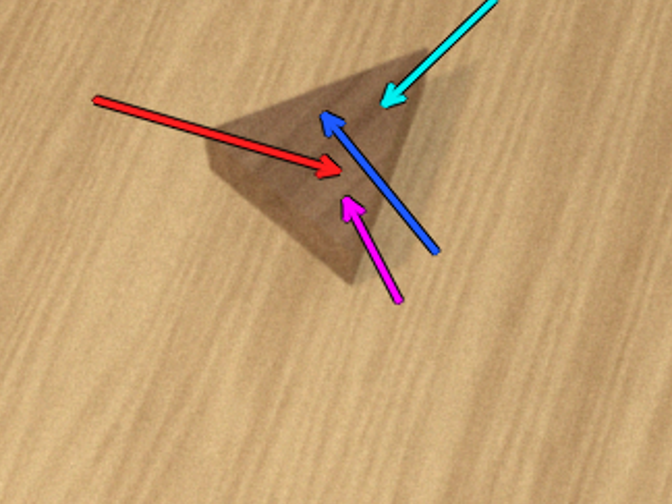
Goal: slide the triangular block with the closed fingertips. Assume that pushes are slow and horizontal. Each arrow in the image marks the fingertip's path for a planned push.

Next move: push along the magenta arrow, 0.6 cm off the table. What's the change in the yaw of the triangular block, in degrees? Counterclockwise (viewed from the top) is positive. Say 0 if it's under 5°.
-23
